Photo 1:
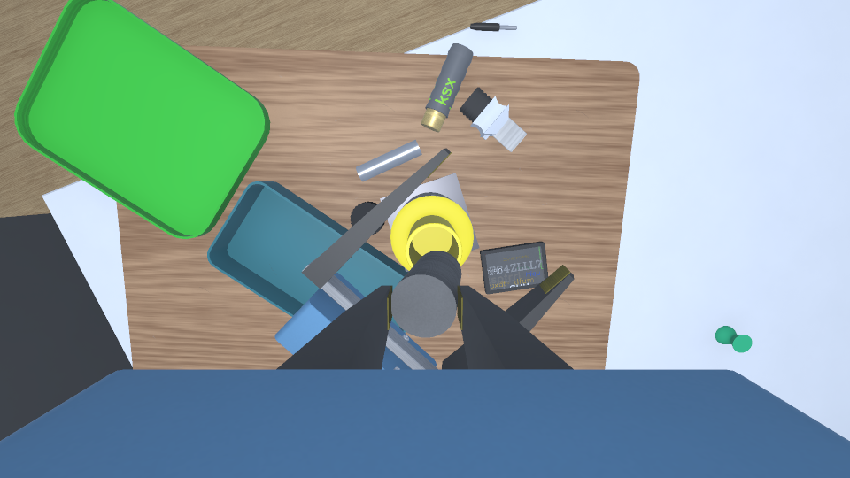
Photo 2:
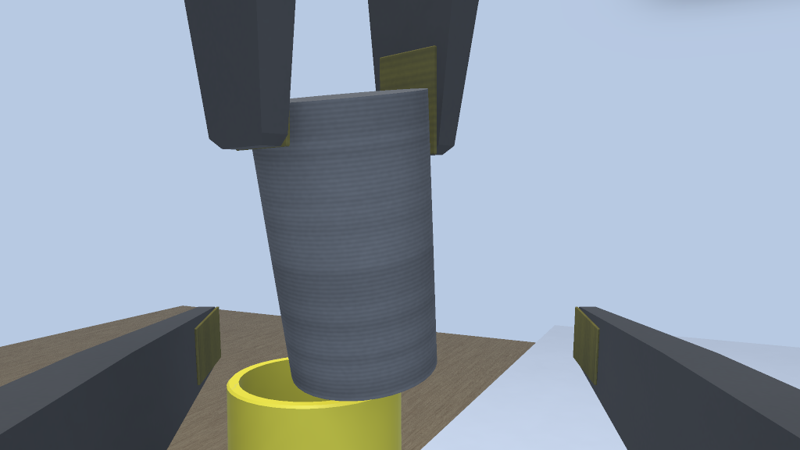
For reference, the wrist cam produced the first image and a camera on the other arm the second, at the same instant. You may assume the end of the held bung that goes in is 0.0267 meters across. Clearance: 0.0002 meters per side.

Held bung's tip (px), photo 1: [438, 272]
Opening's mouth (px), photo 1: [433, 251]
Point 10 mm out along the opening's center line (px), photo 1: [434, 255]
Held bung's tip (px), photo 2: [364, 364]
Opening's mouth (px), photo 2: [315, 376]
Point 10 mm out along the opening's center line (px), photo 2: [314, 322]
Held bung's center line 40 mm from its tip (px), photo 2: [340, 130]
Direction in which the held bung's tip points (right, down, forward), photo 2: [0.08, 0.97, 0.23]
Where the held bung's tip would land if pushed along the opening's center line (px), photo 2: [364, 387]
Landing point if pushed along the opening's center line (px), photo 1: [438, 271]
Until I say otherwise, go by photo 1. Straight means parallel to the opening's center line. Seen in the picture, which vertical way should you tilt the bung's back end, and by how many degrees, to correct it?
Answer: Up, 4°
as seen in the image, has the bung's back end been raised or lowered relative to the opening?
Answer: it's been lowered.
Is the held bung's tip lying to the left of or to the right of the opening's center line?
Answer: Right
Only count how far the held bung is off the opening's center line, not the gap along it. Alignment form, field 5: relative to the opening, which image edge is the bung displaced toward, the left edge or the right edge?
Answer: Right edge
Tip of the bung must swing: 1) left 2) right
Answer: 1
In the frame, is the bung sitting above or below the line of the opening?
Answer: Below
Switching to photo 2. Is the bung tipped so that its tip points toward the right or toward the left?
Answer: Its tip points toward the right.
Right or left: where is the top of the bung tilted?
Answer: left
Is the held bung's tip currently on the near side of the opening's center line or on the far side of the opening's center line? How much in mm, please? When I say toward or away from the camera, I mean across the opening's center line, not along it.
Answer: Near side, 7 mm
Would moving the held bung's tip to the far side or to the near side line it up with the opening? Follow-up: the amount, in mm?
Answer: Far side, 7 mm
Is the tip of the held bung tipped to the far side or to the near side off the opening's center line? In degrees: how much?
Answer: Far side, 10°
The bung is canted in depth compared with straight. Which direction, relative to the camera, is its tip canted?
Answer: Away from the camera
